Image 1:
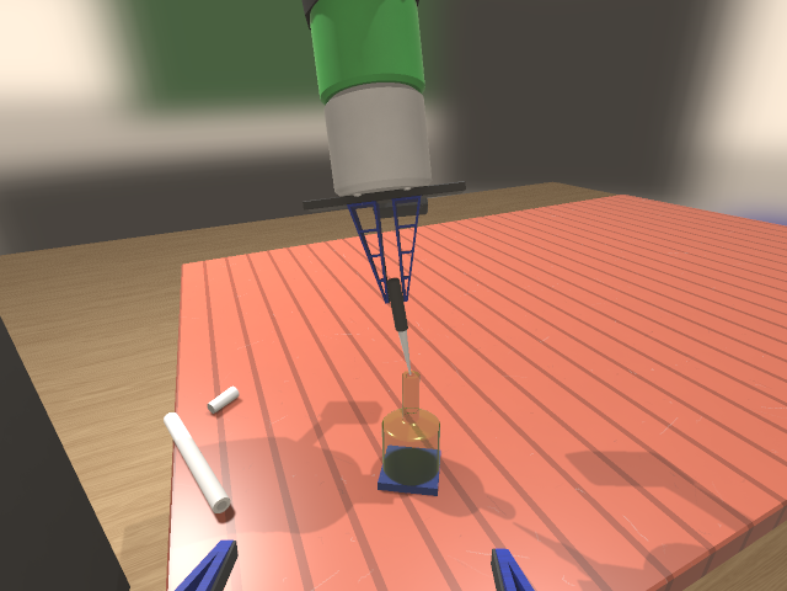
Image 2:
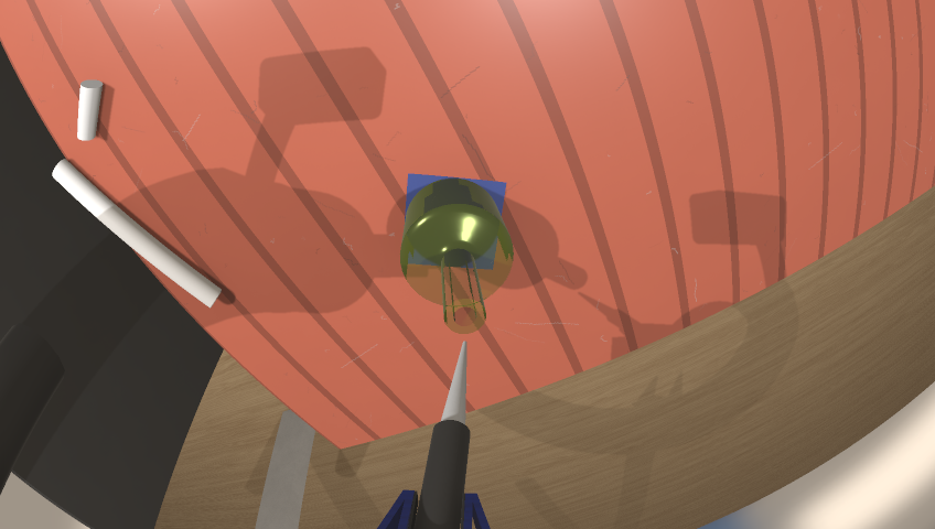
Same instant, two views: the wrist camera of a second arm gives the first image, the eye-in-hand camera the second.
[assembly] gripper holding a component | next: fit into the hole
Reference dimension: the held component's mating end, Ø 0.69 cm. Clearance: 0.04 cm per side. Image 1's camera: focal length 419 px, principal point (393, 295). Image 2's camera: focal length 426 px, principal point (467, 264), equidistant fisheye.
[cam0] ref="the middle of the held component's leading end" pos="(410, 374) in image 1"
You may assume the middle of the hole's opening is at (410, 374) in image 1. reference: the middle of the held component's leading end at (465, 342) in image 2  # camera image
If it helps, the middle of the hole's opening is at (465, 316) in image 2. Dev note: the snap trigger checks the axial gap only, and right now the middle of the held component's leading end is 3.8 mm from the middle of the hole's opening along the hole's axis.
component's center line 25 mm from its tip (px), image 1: (405, 345)
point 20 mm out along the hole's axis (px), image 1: (410, 351)
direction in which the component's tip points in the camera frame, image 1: [0.18, 0.94, 0.29]
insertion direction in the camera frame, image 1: [0.01, 0.96, 0.29]
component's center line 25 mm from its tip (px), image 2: (457, 395)
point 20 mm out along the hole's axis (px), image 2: (470, 354)
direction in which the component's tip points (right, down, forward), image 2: [0.08, -0.45, 0.89]
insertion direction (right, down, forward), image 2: [-0.08, -0.44, 0.89]
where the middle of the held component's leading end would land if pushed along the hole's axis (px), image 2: (464, 335)
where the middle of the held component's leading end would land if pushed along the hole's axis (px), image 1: (410, 379)

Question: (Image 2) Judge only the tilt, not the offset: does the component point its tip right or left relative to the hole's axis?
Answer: right

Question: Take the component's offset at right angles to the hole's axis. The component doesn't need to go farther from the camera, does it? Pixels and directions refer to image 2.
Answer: No, it doesn't.

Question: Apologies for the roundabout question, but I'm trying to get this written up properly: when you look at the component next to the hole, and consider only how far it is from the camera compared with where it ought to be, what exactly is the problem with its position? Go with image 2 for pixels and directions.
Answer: It's too far from the camera

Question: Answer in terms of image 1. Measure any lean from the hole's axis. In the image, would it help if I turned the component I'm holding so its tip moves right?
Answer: No

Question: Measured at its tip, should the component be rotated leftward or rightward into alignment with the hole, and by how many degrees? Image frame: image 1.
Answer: Leftward, 9°
